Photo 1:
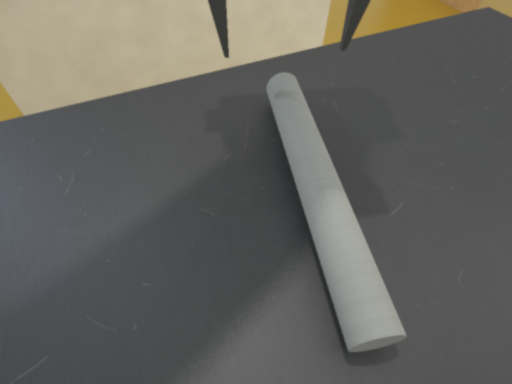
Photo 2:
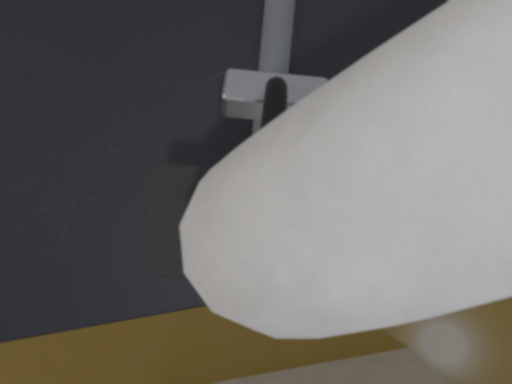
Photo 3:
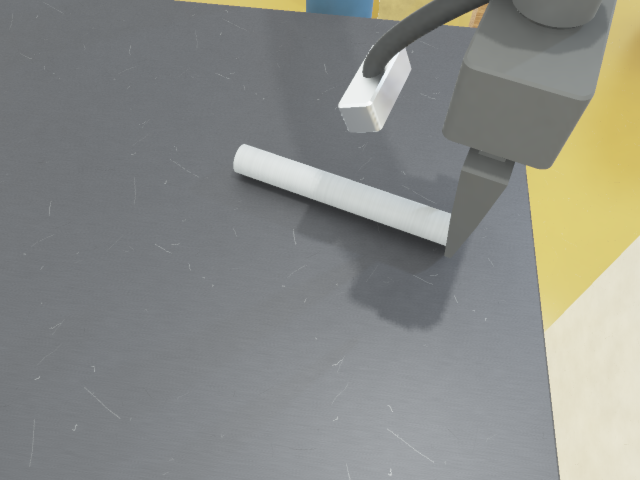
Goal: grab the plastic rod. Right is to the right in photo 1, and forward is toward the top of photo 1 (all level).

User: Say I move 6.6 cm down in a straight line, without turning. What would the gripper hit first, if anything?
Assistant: The table
